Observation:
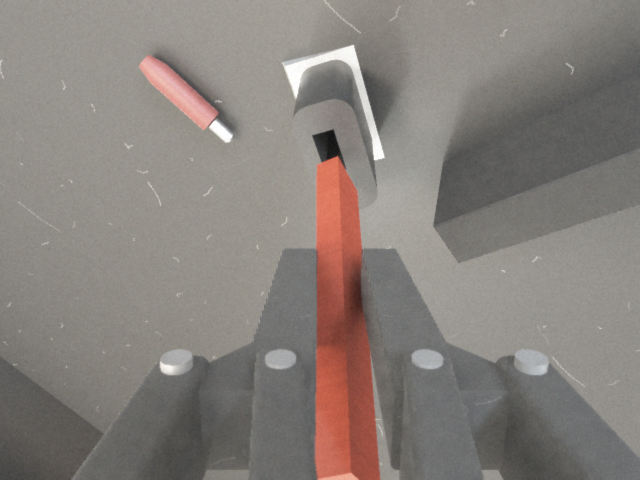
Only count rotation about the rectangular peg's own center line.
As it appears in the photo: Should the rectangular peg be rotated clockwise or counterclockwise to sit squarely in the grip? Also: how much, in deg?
Clockwise, 26°
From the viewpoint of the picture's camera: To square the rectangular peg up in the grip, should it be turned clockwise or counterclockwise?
Clockwise
